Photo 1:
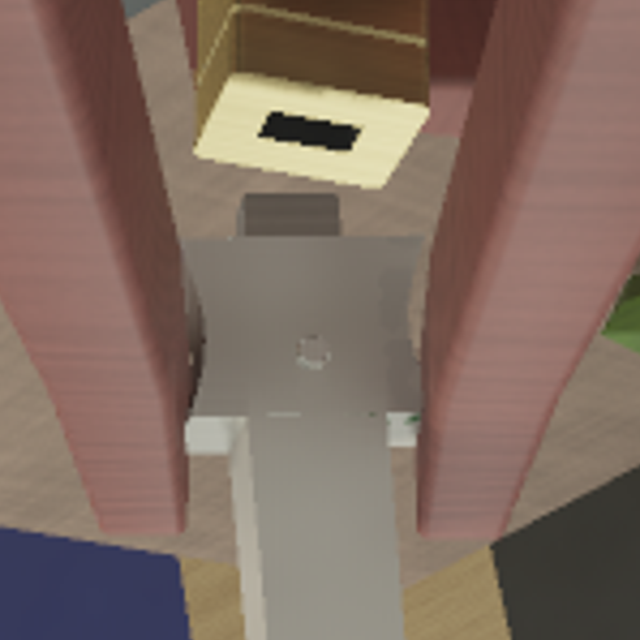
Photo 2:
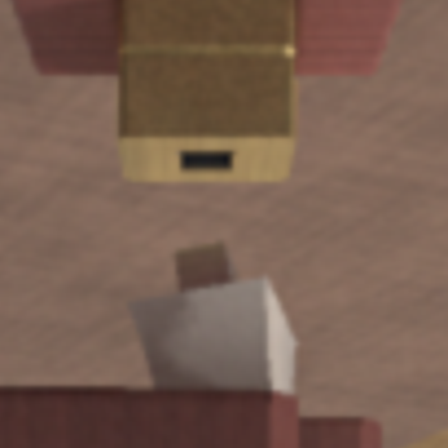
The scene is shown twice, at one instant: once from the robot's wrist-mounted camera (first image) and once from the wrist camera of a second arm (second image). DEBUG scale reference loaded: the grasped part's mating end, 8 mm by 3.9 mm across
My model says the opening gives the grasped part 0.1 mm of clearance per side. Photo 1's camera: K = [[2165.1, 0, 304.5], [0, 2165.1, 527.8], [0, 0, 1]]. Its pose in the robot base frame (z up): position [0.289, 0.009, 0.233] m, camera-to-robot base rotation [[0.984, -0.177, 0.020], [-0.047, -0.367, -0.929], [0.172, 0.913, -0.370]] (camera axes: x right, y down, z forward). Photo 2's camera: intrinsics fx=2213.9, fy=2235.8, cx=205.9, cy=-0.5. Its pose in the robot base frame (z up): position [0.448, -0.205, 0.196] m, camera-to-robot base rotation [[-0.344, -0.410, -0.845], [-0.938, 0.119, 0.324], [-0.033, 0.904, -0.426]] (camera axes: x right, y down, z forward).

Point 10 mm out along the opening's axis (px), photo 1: [309, 234]
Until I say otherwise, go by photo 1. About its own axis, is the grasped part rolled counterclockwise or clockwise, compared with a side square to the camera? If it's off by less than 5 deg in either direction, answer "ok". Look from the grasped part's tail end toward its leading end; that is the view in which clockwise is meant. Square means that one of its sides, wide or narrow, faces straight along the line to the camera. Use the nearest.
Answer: Clockwise
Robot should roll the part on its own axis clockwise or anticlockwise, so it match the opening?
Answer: clockwise
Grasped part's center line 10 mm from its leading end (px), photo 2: [224, 387]
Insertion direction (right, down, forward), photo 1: [0.01, -0.92, 0.40]
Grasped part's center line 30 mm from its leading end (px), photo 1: [316, 554]
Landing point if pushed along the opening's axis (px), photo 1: [287, 128]
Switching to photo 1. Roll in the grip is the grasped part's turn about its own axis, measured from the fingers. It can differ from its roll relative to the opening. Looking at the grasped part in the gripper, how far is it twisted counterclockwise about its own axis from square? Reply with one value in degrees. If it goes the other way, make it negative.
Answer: -10
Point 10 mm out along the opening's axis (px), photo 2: [206, 291]
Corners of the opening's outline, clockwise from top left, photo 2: [178, 149], [234, 149], [232, 170], [179, 170]
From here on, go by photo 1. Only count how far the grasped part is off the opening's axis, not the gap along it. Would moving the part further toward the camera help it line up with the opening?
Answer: No
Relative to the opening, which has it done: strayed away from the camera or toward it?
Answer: toward
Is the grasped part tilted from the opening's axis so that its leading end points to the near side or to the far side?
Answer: Near side
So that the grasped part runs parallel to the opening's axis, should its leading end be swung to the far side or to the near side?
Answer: Far side
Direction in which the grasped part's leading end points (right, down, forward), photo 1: [-0.08, -0.97, 0.23]
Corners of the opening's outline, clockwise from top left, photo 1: [270, 110], [364, 127], [348, 153], [256, 137]
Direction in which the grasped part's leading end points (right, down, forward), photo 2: [-0.14, -0.91, 0.39]
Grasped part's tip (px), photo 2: [206, 258]
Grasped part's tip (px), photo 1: [286, 201]
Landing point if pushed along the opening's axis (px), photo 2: [206, 165]
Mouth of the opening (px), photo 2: [206, 160]
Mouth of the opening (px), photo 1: [310, 132]
